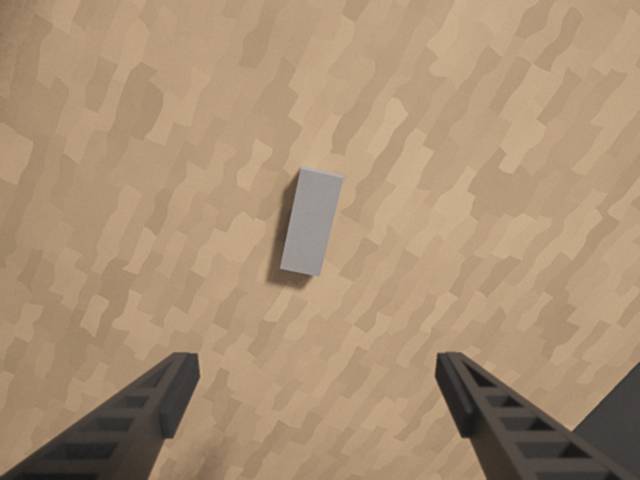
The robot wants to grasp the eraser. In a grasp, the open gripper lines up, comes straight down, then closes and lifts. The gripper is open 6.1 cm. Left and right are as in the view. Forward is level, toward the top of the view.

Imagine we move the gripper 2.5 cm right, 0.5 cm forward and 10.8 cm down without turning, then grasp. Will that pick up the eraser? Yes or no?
No

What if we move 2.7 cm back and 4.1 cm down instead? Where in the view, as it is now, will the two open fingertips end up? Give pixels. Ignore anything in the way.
[237, 358] and [397, 358]

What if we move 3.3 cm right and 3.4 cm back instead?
[326, 464] and [539, 464]

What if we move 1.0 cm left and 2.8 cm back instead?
[172, 448] and [389, 448]

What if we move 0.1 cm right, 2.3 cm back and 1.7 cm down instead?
[223, 393] and [415, 392]

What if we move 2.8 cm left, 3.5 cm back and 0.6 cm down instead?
[122, 453] and [325, 453]

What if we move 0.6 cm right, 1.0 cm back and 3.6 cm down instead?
[249, 326] and [422, 326]

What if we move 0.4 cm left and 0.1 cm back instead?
[184, 366] and [419, 366]

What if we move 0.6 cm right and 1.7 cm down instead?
[237, 329] and [440, 329]
